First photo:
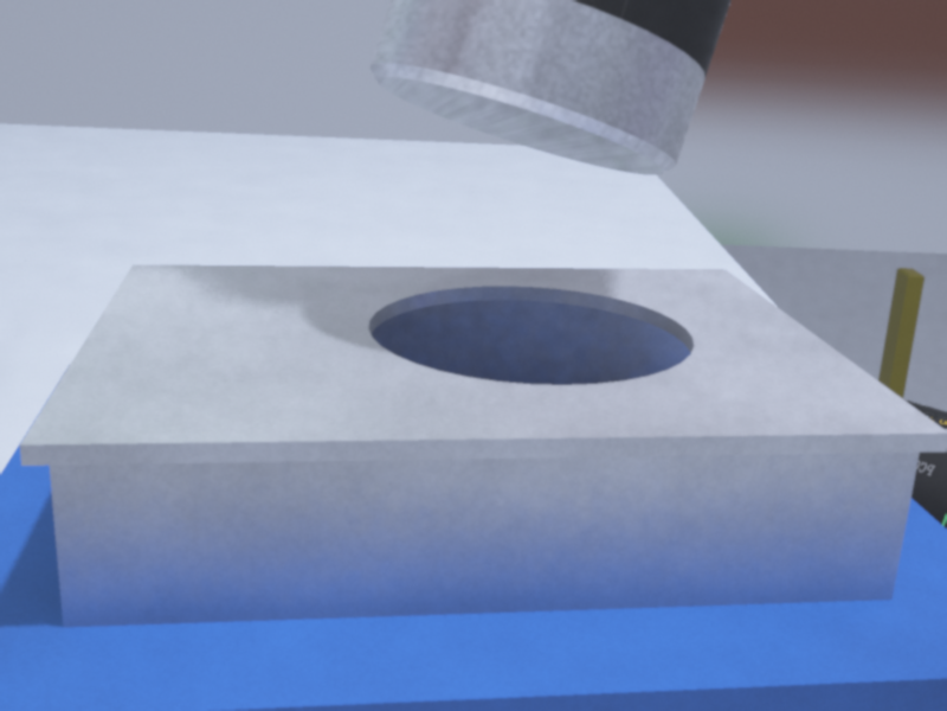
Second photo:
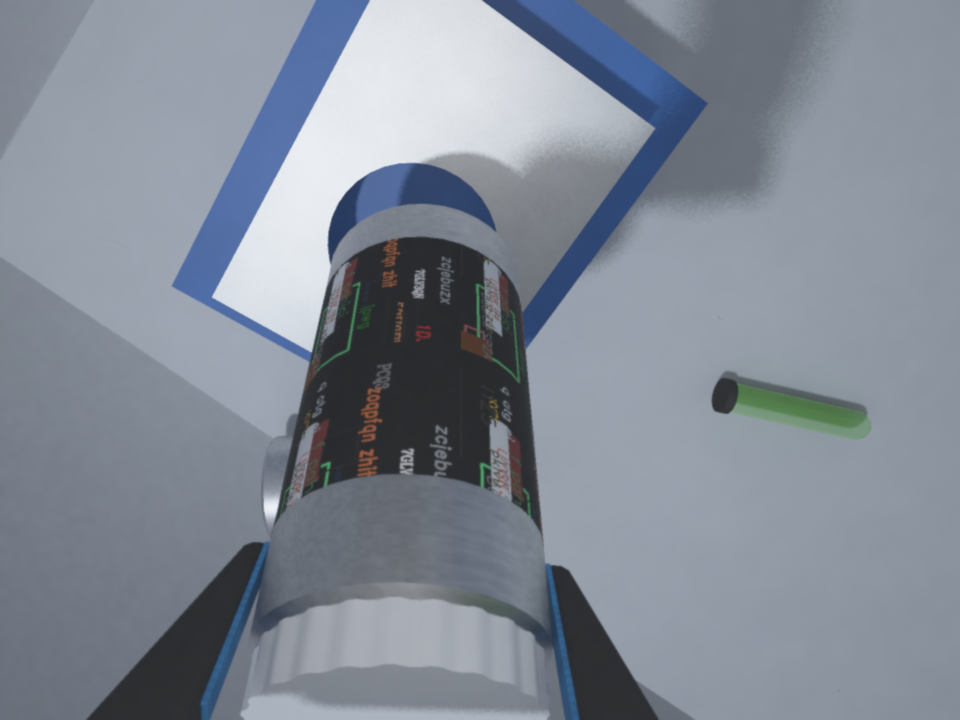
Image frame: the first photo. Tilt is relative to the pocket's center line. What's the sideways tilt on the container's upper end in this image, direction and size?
Right, 15°

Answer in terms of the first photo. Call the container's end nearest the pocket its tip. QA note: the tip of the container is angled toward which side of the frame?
Left

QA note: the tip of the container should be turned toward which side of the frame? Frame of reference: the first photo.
Right

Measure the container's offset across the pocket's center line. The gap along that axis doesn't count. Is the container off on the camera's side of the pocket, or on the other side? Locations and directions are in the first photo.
the other side

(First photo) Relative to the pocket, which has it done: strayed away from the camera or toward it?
away

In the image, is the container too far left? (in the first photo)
Yes

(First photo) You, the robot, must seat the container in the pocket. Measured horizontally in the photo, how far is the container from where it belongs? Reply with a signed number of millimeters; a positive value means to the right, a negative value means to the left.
-4.6 mm

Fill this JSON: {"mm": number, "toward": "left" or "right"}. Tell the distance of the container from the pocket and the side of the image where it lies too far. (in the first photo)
{"mm": 4.6, "toward": "left"}

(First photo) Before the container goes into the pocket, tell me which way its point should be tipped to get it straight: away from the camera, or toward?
Away

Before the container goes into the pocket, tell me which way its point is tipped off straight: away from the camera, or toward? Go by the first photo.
Toward

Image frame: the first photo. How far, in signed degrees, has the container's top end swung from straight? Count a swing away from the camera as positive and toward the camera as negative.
+14°
